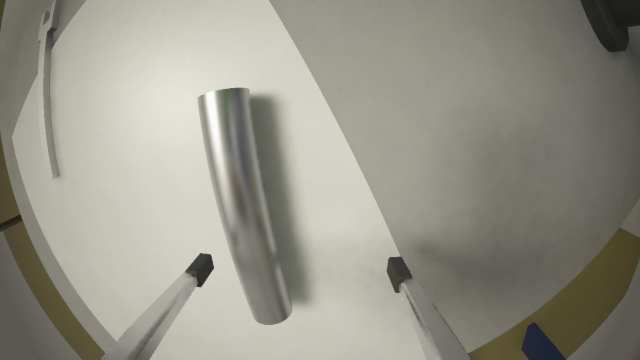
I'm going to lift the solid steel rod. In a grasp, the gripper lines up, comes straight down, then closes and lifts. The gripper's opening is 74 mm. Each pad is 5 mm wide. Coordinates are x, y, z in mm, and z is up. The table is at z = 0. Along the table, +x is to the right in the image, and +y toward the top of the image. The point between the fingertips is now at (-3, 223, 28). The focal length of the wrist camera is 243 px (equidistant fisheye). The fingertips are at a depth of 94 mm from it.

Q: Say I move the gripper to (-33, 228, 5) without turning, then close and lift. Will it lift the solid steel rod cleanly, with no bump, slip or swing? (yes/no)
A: yes

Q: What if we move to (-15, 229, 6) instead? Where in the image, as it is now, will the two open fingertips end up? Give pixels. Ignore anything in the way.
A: (206, 227) and (352, 231)
